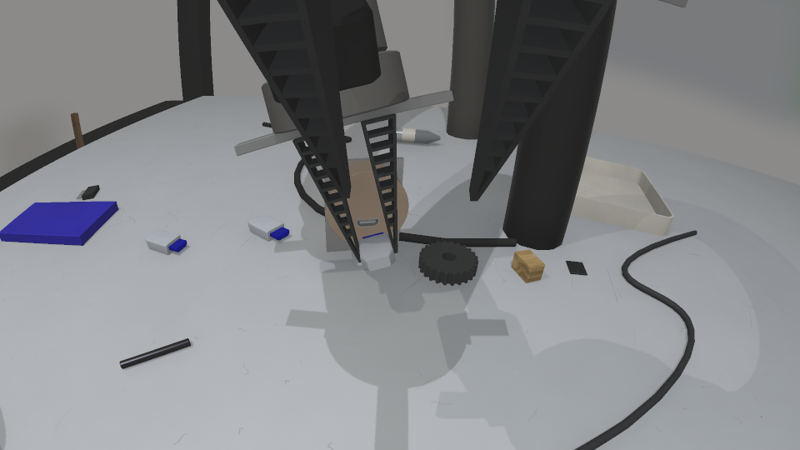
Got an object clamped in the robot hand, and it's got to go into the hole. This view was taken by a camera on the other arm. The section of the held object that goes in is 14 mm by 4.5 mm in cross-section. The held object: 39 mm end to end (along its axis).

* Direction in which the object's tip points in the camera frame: [-0.14, -0.34, 0.93]
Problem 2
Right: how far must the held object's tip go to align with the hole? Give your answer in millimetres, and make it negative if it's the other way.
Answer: -0.6
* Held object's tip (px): [373, 237]
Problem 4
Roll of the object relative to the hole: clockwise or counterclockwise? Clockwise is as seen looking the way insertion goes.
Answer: Counterclockwise
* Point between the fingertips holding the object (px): [378, 256]
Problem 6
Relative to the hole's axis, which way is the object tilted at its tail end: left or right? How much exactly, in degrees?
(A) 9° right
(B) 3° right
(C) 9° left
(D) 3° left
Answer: D
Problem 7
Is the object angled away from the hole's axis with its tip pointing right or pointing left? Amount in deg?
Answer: Right, 3°
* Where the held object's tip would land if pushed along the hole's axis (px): [368, 221]
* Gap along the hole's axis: 21.2 mm
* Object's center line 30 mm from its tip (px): [377, 256]
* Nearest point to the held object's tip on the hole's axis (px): [373, 238]
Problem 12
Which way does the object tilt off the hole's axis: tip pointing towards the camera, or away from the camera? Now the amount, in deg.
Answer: Away, 11°
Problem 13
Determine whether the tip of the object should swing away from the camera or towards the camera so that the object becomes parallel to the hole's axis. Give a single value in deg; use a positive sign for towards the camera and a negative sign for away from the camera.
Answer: 11
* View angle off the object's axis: 22°
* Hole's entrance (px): [367, 222]
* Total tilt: 12°
